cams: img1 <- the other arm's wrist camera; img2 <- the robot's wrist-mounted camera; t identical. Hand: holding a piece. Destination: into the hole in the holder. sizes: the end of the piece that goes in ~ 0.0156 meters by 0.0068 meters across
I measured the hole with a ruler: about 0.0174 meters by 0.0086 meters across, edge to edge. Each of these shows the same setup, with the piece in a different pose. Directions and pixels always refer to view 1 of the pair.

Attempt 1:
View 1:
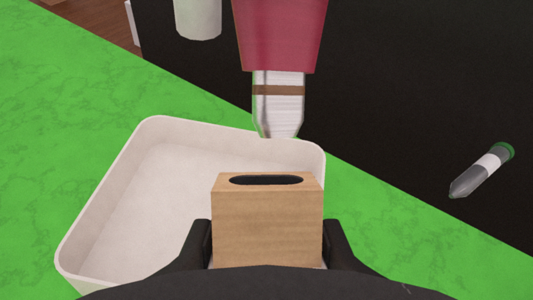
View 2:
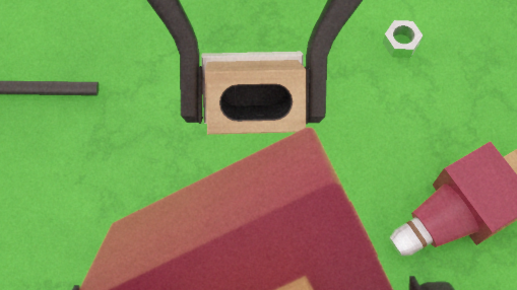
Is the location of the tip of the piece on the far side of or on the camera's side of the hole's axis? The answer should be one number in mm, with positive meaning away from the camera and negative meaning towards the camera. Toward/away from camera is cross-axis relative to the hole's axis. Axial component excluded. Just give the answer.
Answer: +15.2
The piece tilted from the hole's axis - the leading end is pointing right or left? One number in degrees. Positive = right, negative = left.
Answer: -1
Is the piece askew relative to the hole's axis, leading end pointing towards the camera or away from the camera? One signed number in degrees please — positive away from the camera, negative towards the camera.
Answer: -1

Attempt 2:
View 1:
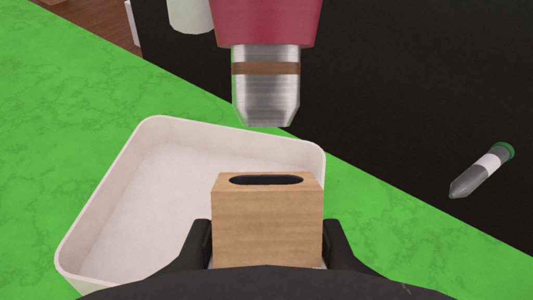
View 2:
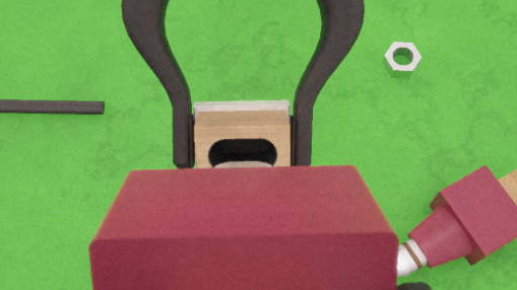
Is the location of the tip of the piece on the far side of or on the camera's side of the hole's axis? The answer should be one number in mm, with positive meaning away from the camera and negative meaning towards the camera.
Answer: 0.0
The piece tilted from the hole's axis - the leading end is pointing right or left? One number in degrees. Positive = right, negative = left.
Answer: 0
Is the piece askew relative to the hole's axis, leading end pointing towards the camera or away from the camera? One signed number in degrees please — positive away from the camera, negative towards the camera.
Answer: 0

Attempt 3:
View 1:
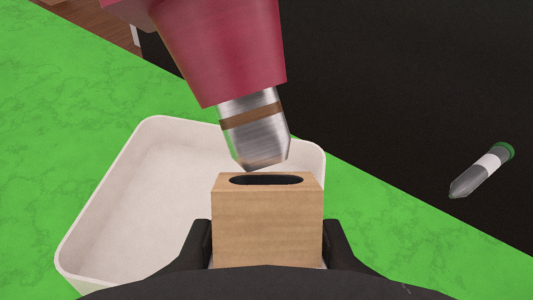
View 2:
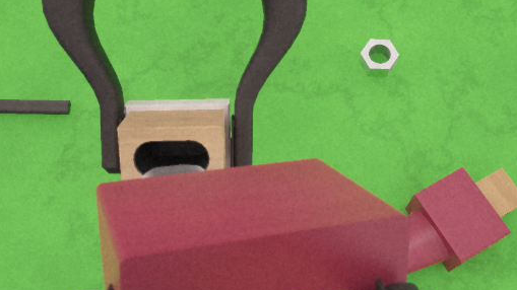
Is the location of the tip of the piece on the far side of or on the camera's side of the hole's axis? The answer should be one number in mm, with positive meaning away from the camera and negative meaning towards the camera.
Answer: +3.2
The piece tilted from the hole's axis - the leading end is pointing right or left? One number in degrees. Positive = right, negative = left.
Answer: +17
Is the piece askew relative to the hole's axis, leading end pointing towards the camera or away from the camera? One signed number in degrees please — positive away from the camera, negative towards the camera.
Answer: 0

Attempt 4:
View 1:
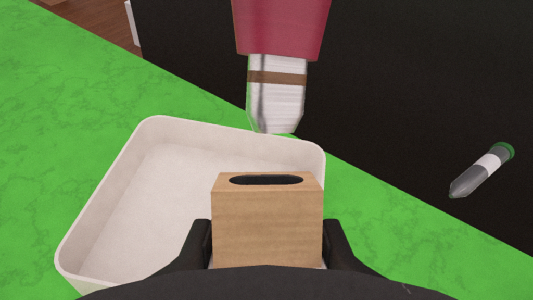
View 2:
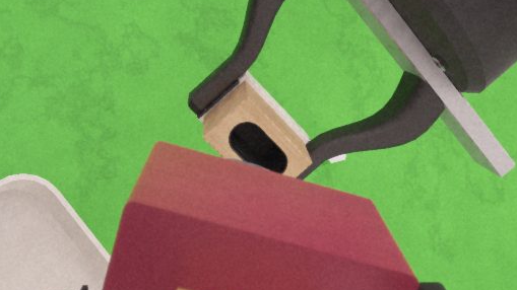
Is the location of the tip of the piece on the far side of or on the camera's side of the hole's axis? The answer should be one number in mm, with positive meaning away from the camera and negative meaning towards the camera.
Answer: +4.0
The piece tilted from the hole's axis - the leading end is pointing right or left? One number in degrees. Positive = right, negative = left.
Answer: -4
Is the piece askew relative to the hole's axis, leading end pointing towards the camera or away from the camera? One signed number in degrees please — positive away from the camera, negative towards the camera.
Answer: +1

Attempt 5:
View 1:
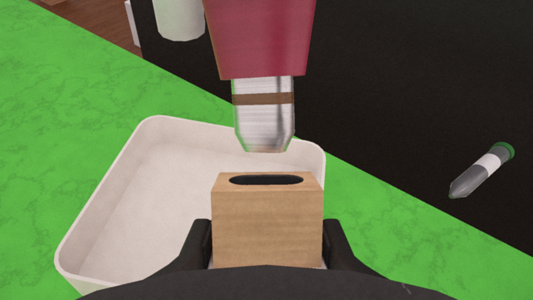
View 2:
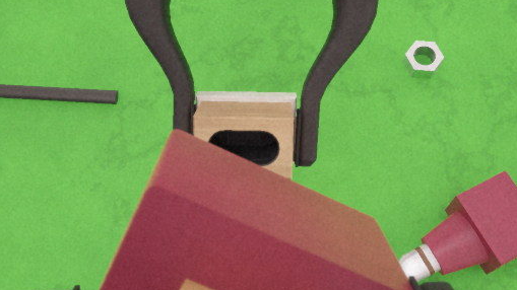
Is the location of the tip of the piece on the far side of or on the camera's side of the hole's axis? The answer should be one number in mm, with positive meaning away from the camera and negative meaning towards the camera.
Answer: +3.9
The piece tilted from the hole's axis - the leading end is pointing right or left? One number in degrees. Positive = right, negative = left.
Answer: +3
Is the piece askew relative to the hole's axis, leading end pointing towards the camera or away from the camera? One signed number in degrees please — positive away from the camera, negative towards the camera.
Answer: 0
